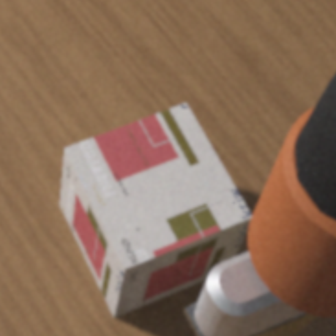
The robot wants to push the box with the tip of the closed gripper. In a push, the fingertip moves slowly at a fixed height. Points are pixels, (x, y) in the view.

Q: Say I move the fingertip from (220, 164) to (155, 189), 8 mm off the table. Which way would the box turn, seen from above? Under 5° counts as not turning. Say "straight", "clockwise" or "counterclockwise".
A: counterclockwise
